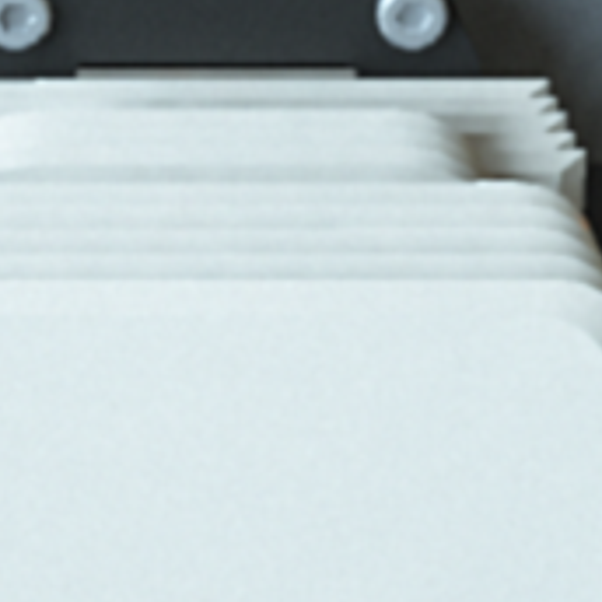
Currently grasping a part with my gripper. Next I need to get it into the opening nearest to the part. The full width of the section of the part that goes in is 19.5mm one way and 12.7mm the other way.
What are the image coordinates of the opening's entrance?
(216, 147)
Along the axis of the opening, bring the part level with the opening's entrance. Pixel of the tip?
(216, 147)
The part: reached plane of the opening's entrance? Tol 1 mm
yes
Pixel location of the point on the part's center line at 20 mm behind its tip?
(216, 305)
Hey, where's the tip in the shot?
(216, 149)
